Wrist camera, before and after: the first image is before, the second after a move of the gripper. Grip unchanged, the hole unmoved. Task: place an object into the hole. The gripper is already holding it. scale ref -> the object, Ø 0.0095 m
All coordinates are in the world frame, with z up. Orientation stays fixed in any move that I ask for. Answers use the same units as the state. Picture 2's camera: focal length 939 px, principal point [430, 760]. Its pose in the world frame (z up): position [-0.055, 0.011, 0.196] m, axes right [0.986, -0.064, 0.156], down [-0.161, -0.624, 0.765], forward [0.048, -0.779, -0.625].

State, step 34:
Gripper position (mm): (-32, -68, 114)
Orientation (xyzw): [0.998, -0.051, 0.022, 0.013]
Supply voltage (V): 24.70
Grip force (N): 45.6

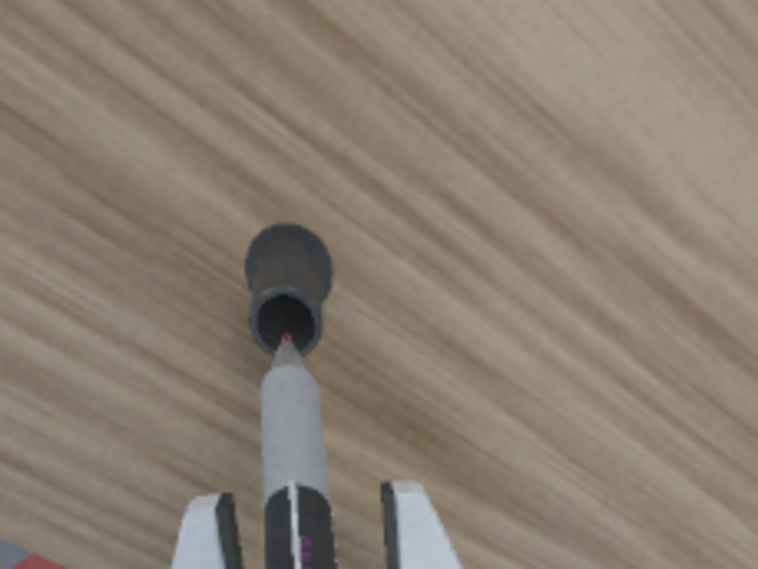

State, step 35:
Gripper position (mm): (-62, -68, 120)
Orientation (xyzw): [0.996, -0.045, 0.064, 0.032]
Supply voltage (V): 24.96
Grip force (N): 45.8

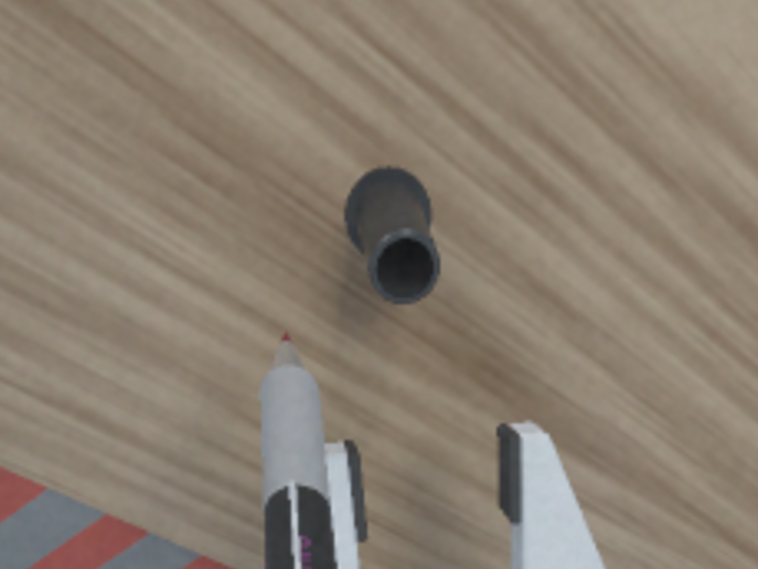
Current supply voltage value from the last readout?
24.96 V

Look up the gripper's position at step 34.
(-32, -68, 114)

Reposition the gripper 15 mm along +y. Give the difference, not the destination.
(0, 15, 0)
